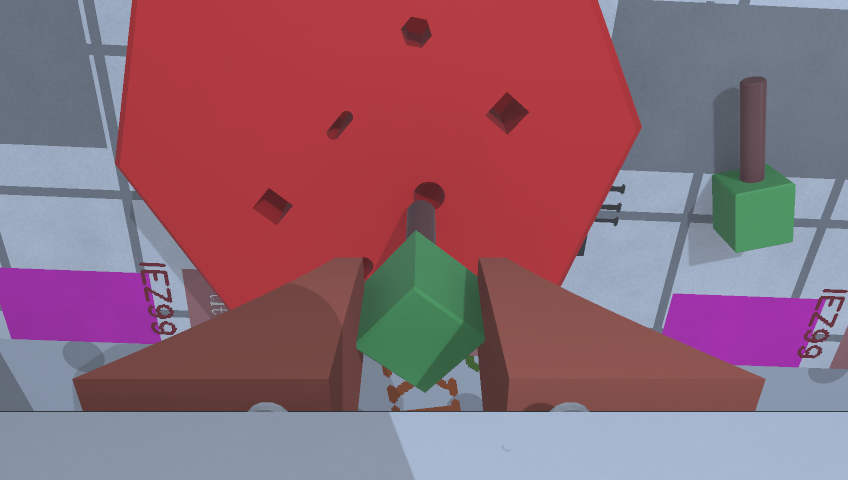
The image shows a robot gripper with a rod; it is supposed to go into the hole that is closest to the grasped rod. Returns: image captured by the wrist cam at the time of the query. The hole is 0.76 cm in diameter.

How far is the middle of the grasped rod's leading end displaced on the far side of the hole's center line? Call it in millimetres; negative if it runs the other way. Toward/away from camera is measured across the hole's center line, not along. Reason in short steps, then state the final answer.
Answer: Tip at (421, 211), hole at (429, 196)
Gap along the axis ≈ 2.9 mm
Pushed straight in, it lands at (421, 206)
Its miss has a component of 10.1 px farther from the camera
Scale that way ≈ 3.83 px/mm
Offset = 10.1 / 3.83 = 2.6 mm
Final answer: +2.6
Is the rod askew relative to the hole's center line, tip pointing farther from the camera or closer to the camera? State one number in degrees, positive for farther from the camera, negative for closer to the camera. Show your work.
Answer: Tip at (421, 211)
30 mm back along its center line: (420, 282)
If it were straight, that would be at (420, 277)
The difference has a component of 5.1 px farther from the camera
At about 4.43 px/mm, that's 5.1 / 4.43 = 1.2 mm
Its back end leans asin(1.2 / 30) = 2° that way, so its tip points closer to the camera
Final answer: -2
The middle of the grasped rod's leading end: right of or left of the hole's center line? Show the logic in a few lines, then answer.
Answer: Tip at (421, 211), hole at (429, 196)
Gap along the axis ≈ 2.9 mm
Pushed straight in, it lands at (421, 206)
Its miss has a component of 7.9 px left
Scale that way ≈ 4.19 px/mm
Offset = 7.9 / 4.19 = 1.9 mm
Final answer: Left
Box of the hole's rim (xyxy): [413, 181, 444, 210]
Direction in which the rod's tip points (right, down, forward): [0.00, -0.50, 0.87]
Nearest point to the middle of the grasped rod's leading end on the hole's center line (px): (429, 201)
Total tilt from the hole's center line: 2°
